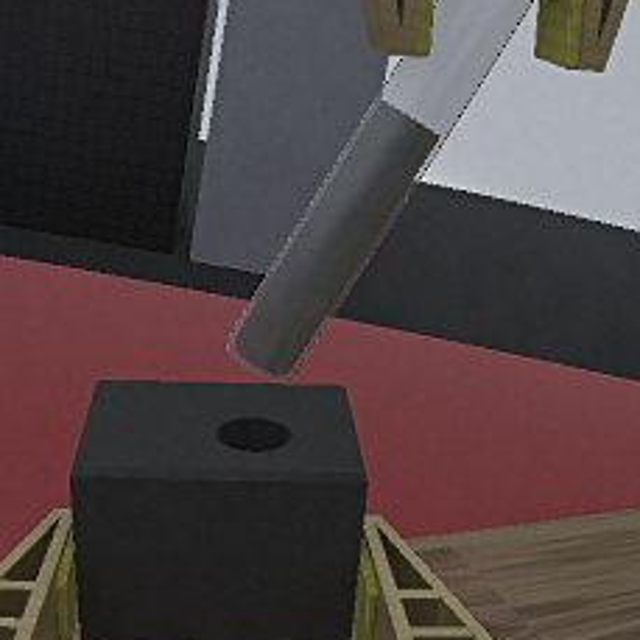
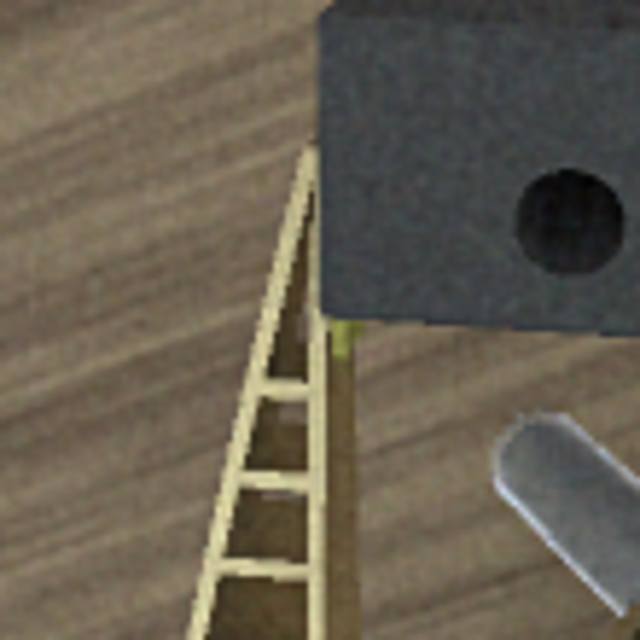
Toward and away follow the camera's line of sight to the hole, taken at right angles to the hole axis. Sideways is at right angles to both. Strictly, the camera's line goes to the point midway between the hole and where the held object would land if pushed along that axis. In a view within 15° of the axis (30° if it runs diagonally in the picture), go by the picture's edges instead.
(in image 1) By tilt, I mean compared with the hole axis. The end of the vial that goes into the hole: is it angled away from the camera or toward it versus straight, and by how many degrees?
Toward the camera, 3°
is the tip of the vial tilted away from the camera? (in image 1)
no
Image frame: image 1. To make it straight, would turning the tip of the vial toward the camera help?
No
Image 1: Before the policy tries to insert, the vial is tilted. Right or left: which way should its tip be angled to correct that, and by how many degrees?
Right, 28 degrees
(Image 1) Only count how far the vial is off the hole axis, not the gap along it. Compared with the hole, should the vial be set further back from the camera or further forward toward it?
Further back
